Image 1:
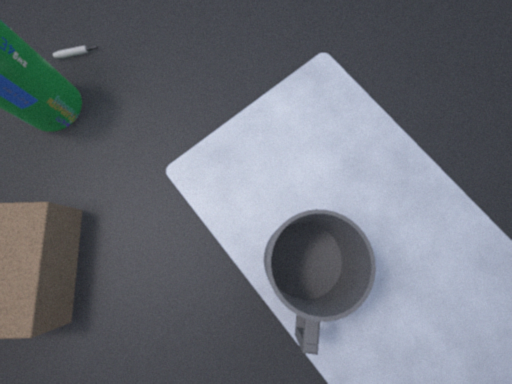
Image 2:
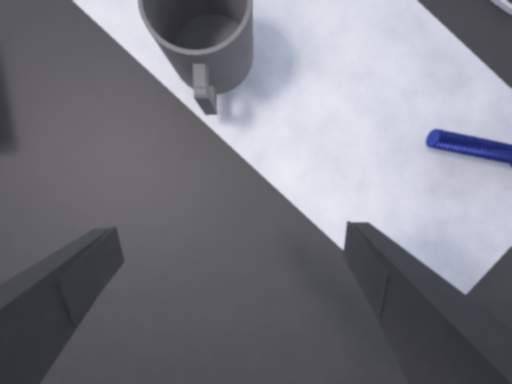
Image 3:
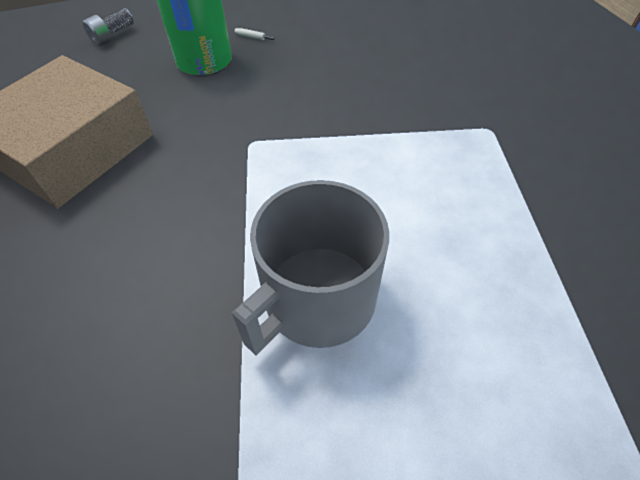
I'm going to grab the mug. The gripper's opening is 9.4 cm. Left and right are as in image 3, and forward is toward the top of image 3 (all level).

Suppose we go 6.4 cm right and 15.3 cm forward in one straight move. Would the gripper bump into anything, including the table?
No.
